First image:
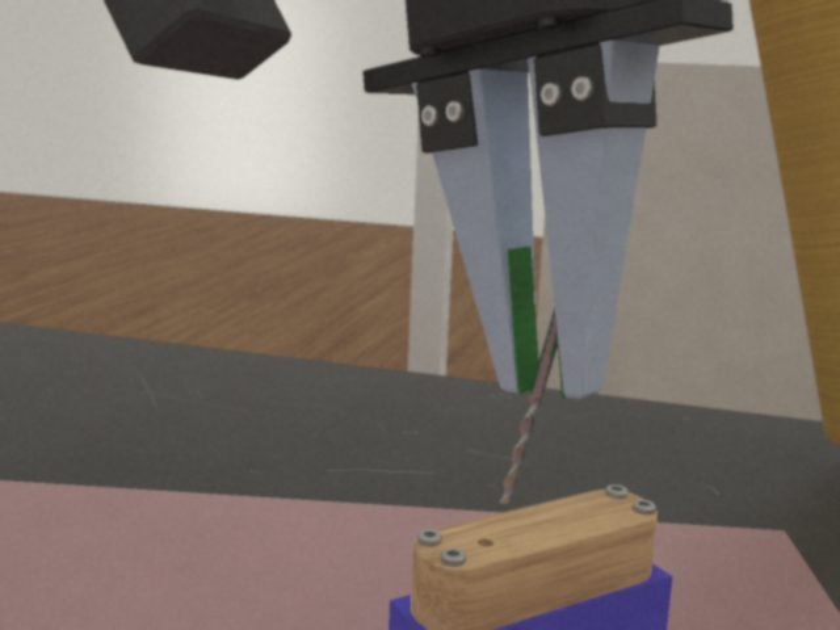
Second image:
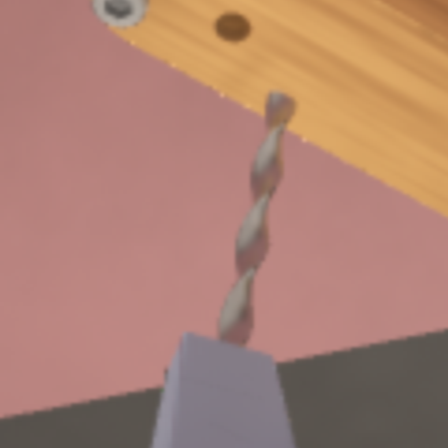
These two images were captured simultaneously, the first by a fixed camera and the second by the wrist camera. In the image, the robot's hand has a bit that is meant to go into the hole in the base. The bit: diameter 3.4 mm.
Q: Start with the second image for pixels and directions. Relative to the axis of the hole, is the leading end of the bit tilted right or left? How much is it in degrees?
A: Right, 4°
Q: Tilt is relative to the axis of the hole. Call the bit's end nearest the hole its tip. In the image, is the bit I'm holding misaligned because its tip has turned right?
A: Yes
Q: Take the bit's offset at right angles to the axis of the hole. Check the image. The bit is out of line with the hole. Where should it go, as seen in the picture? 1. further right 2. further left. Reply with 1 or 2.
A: 2
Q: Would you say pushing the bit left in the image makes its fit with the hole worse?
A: No
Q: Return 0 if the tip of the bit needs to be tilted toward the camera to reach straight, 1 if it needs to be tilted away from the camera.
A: 1
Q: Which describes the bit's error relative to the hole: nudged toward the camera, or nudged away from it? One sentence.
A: It's nudged away from the camera.
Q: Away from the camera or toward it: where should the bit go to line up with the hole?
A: Toward it
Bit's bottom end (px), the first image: (504, 501)
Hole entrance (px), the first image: (485, 542)
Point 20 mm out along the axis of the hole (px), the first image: (490, 469)
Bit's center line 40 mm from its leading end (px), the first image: (544, 366)
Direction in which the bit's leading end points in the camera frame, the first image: [-0.20, 0.89, 0.41]
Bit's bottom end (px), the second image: (283, 97)
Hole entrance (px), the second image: (232, 27)
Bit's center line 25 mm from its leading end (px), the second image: (238, 310)
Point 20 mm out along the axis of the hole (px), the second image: (212, 150)
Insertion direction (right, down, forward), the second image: [0.09, -0.57, 0.82]
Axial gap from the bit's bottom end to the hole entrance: 9.2 mm
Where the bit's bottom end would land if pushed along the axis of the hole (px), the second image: (289, 44)
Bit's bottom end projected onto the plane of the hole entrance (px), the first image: (501, 534)
